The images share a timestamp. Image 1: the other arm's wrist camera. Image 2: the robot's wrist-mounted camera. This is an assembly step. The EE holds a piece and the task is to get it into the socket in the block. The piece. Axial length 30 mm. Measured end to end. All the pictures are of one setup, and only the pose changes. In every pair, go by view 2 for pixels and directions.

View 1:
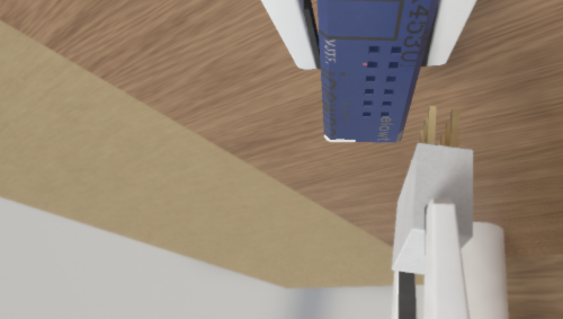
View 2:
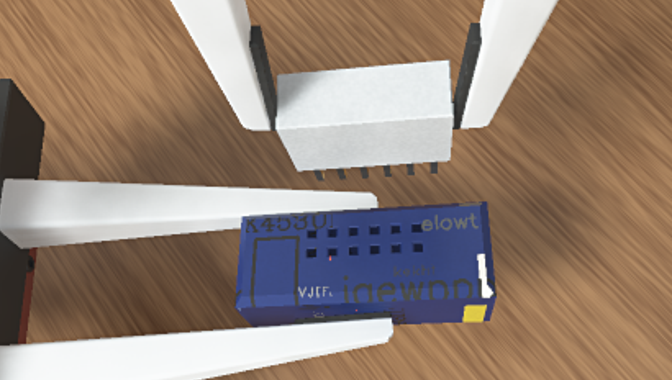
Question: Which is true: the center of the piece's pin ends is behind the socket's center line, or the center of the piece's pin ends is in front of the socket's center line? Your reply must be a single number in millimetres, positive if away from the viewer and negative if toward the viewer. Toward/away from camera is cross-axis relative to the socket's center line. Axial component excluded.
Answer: 11.9

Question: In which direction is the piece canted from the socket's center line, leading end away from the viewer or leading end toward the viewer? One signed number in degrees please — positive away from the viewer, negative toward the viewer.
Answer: 8.0

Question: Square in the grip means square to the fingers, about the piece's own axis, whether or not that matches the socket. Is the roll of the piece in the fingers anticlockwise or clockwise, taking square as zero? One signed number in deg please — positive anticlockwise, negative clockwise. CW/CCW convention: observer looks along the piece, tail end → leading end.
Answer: 1.1

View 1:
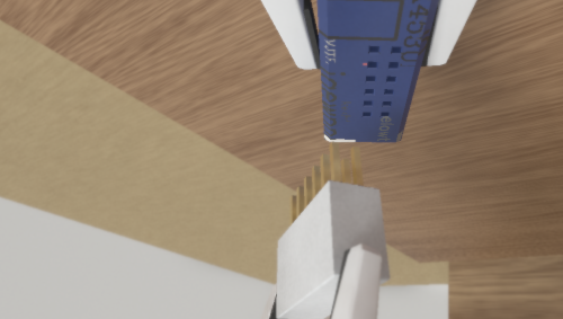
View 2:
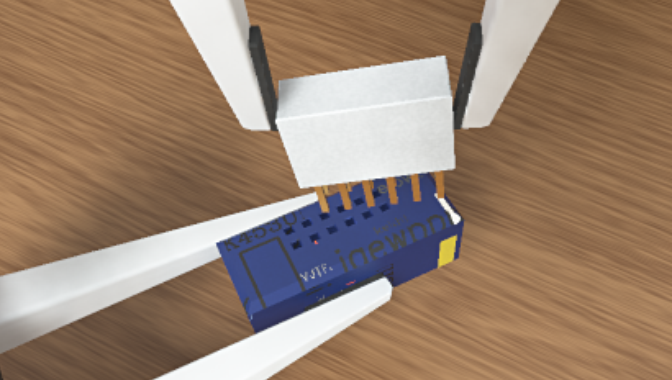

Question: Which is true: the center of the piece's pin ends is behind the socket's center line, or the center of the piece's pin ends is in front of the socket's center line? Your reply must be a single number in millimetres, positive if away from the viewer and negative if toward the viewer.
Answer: -10.9

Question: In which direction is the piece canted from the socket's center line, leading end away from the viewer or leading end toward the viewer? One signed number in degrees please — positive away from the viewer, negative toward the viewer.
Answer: -1.6

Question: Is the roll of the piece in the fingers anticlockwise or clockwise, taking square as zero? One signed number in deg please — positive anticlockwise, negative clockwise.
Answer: 1.4

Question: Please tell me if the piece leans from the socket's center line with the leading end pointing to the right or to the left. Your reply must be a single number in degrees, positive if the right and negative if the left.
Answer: 5.8
